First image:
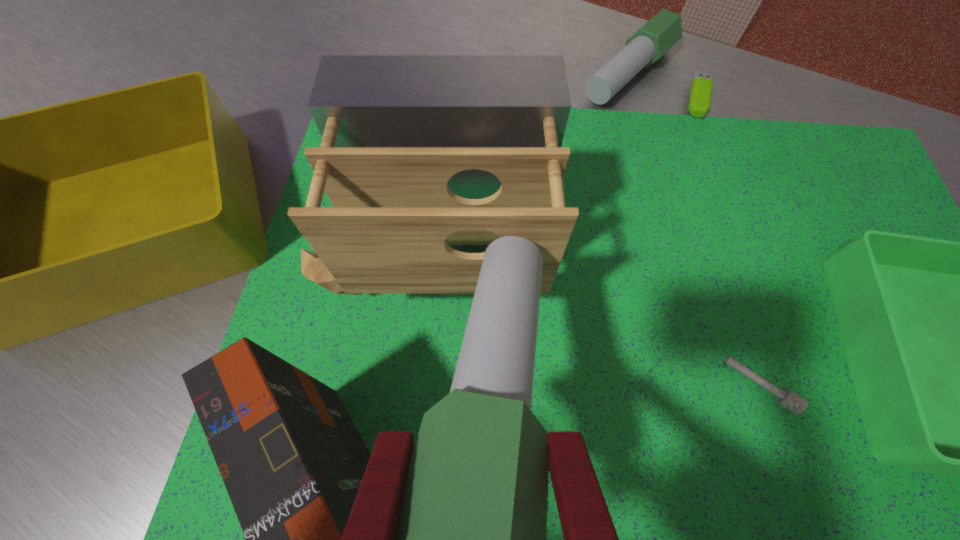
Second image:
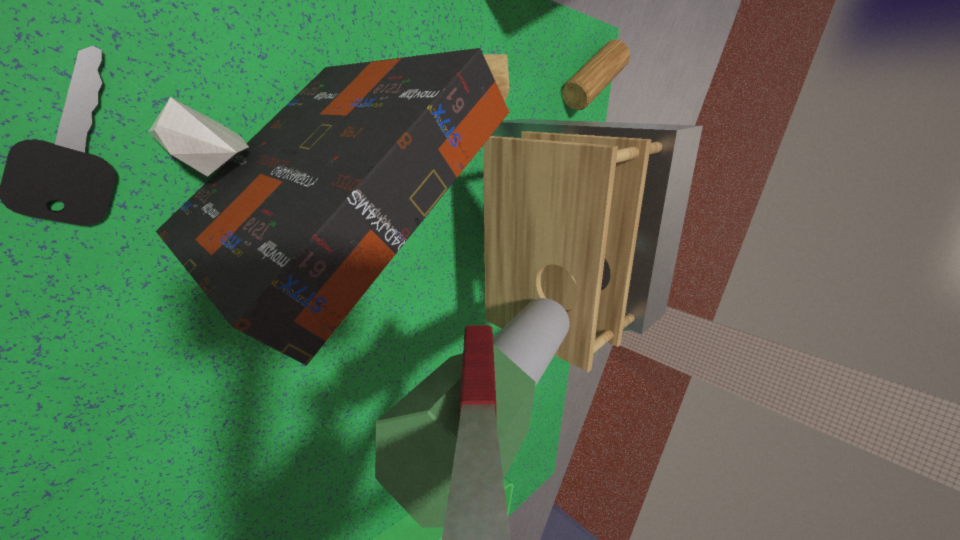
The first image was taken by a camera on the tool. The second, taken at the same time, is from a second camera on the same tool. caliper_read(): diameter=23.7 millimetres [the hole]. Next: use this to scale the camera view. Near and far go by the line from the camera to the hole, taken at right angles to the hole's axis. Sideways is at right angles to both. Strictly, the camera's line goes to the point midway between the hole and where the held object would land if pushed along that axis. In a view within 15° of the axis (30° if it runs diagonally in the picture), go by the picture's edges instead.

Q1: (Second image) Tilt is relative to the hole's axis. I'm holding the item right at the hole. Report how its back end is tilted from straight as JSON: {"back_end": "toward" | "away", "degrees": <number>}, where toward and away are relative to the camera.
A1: {"back_end": "toward", "degrees": 22}
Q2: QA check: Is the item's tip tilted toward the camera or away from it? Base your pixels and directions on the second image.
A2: The tip is tilted 22° away from the camera.
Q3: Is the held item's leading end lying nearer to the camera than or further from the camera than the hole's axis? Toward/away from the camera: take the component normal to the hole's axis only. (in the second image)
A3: further
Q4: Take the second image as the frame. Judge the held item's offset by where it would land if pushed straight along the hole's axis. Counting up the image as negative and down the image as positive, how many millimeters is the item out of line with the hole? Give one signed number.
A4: +10.3 mm
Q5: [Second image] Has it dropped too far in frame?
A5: Yes
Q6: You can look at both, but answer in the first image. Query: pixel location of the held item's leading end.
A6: (513, 259)
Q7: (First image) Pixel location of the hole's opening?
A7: (473, 245)
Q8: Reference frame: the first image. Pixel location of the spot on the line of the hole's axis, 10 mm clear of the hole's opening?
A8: (473, 267)
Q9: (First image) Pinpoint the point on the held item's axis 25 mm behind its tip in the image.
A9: (505, 305)
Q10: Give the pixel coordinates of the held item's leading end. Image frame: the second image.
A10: (545, 321)
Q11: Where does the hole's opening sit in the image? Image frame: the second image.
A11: (556, 288)
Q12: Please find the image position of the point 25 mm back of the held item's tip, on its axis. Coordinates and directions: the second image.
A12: (529, 341)
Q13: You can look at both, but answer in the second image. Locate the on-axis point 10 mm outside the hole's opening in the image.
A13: (543, 296)
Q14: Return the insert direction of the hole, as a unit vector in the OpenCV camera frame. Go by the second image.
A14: [0.71, -0.30, 0.64]
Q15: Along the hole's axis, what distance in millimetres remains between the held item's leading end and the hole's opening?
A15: 5.8 mm
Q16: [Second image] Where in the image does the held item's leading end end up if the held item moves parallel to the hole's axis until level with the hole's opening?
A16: (552, 316)
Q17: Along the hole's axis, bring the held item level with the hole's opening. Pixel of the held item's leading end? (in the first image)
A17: (512, 246)
